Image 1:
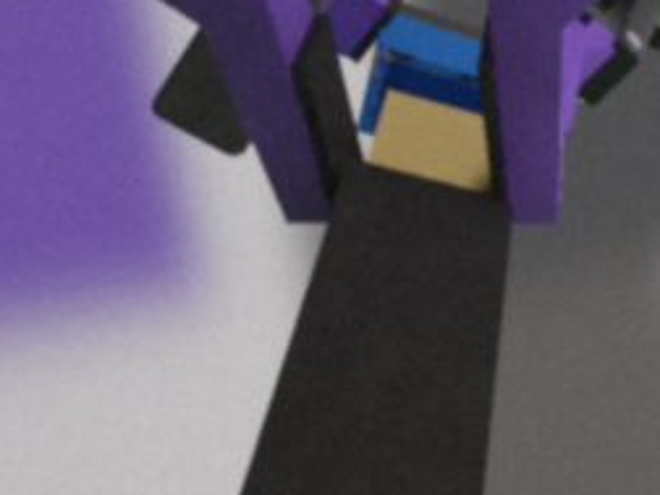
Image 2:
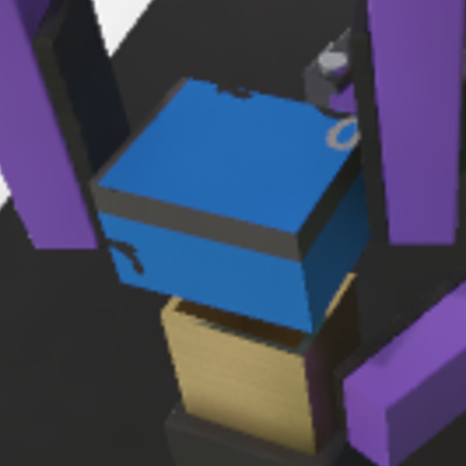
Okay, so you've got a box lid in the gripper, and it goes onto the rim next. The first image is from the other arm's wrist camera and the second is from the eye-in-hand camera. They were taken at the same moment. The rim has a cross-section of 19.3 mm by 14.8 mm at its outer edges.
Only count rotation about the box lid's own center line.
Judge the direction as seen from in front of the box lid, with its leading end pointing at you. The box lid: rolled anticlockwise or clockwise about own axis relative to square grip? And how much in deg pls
19.9° anticlockwise
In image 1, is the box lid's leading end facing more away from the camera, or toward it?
Toward
